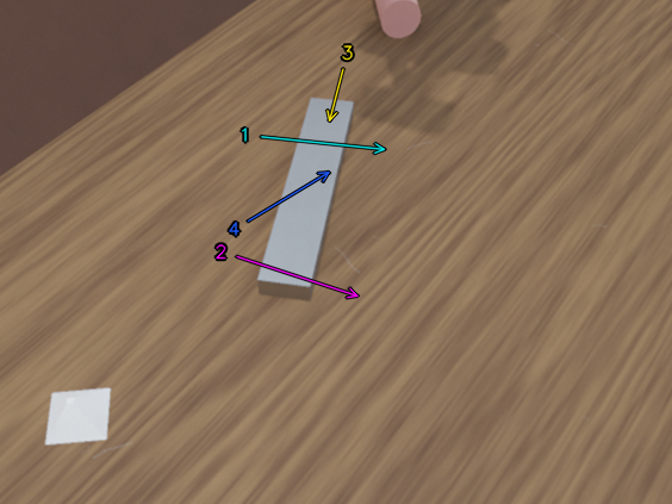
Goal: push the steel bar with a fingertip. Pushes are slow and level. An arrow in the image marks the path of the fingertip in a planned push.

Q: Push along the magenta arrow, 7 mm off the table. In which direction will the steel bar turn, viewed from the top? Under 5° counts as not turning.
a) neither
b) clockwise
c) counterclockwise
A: c
